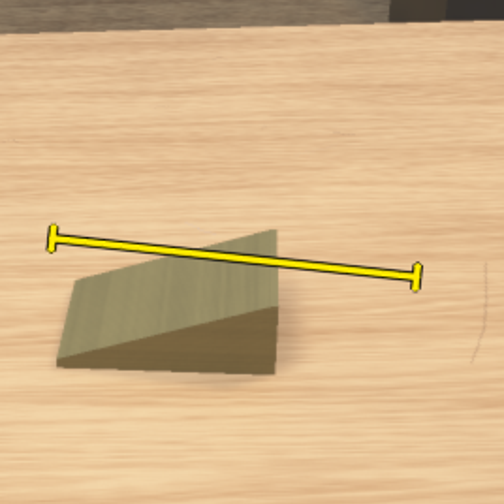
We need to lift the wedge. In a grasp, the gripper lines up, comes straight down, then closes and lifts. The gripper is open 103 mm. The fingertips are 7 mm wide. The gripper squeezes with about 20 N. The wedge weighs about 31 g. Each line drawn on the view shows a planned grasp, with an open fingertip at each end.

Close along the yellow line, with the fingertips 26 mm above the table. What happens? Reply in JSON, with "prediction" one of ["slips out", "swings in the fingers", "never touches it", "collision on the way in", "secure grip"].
{"prediction": "never touches it"}
